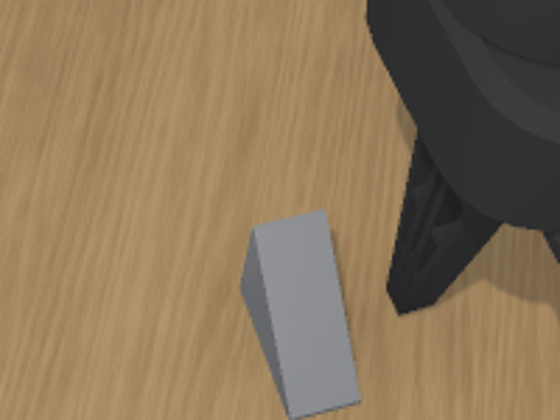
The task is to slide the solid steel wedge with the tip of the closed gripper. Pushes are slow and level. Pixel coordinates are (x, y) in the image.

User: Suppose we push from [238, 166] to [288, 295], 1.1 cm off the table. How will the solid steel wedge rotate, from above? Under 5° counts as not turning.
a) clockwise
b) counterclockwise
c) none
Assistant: c
